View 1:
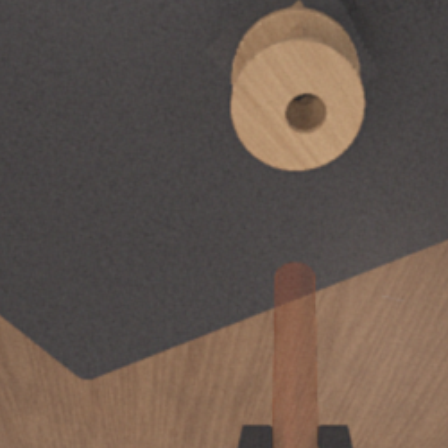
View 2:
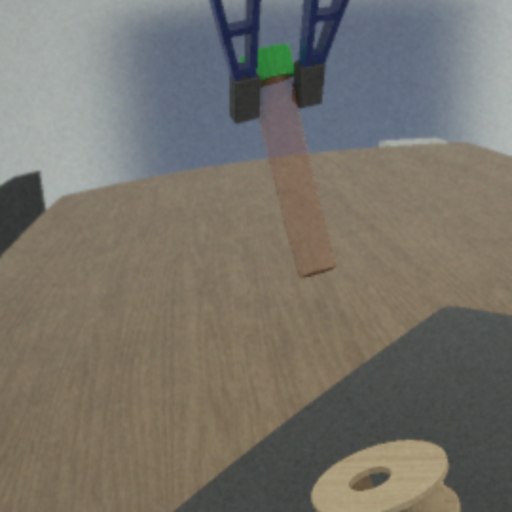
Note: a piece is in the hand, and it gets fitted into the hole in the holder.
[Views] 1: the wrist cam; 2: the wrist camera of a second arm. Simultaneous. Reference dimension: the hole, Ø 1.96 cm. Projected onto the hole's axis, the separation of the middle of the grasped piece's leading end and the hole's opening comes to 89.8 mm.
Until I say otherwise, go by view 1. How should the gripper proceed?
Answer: Swing the piece's back end 2.3 degrees right, pivoting on its tip. Shift the piece 8.9 mm right and 7.6 mm closer to the camera. Then slide it straight in.
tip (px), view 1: (295, 274)
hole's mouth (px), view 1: (305, 114)
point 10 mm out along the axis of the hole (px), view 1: (306, 127)
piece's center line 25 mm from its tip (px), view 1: (295, 326)
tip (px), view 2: (317, 272)
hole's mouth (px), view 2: (370, 478)
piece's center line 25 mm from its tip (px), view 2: (302, 212)
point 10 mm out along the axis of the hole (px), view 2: (363, 458)
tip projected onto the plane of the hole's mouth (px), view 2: (378, 464)
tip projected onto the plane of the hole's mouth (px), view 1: (288, 130)
